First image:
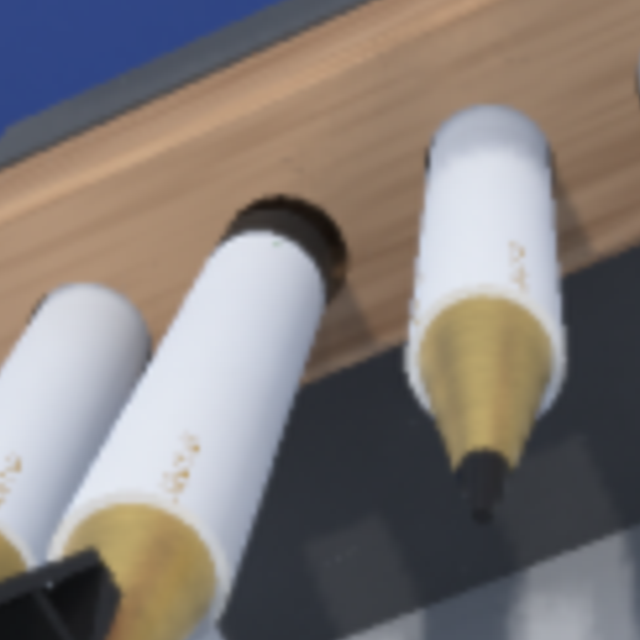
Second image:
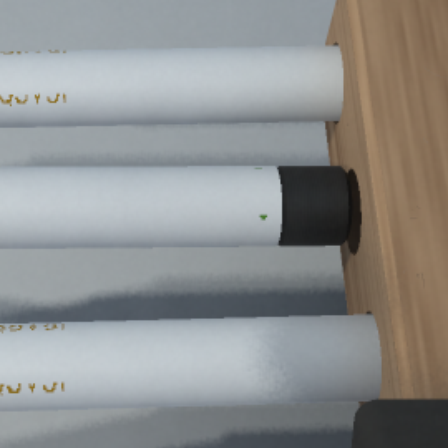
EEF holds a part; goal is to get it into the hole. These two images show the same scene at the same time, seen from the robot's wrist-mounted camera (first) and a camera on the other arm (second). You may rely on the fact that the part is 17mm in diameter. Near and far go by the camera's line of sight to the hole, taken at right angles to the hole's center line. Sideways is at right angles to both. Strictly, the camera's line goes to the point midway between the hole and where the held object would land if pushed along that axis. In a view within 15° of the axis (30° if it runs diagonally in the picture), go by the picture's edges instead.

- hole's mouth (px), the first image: (285, 258)
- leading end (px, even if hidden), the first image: (274, 266)
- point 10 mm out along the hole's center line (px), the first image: (278, 280)
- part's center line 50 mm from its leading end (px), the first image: (226, 376)
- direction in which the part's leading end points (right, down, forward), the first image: [0.00, -0.47, 0.88]
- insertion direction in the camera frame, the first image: [-0.01, -0.51, 0.86]
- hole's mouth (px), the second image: (352, 211)
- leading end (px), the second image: (343, 205)
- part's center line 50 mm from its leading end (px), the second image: (108, 207)
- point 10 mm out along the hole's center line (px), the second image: (305, 212)
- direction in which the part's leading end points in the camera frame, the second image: [1.00, 0.00, 0.07]
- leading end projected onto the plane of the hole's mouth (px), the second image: (351, 205)
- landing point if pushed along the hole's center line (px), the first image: (276, 262)
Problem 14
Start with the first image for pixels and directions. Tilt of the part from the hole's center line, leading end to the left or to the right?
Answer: right
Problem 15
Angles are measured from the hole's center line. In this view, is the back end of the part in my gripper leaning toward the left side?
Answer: Yes
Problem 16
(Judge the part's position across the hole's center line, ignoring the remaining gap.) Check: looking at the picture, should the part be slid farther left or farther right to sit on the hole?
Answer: Farther right
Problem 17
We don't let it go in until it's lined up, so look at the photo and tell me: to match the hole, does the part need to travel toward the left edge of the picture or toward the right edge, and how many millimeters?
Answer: Toward the right edge, 1.0 mm
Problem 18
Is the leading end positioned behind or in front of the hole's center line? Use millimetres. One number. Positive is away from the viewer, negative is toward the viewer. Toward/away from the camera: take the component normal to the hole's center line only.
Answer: 1.1
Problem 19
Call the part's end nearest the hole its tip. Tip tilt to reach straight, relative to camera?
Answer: 2.1° toward the camera.
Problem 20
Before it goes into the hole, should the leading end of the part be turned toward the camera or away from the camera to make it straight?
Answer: toward
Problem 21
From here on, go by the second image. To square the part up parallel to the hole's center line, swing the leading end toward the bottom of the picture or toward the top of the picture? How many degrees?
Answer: up, 0.9 degrees
